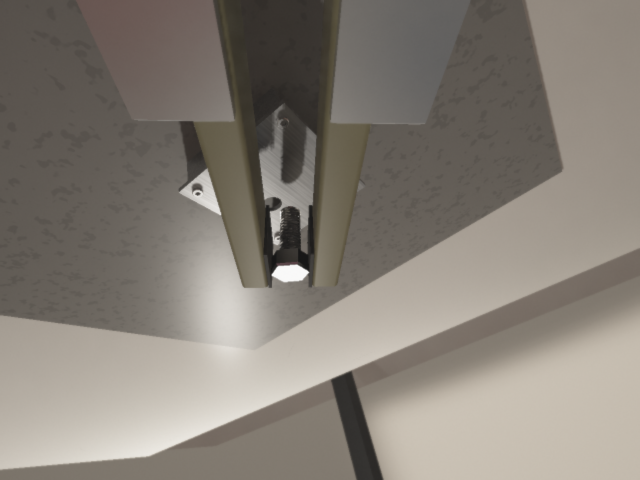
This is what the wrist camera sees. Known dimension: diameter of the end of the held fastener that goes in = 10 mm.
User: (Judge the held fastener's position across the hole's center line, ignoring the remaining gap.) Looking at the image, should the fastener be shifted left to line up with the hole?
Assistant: Yes
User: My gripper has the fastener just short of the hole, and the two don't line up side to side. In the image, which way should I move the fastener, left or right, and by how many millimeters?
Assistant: Left, 7.8 mm
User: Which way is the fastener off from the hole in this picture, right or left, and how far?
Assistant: Right, 7.8 mm
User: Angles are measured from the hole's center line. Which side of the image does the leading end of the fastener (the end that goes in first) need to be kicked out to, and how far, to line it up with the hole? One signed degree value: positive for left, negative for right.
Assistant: 12°
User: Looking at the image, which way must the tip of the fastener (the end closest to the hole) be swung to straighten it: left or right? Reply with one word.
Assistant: left
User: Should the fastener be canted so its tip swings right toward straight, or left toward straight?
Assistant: Left
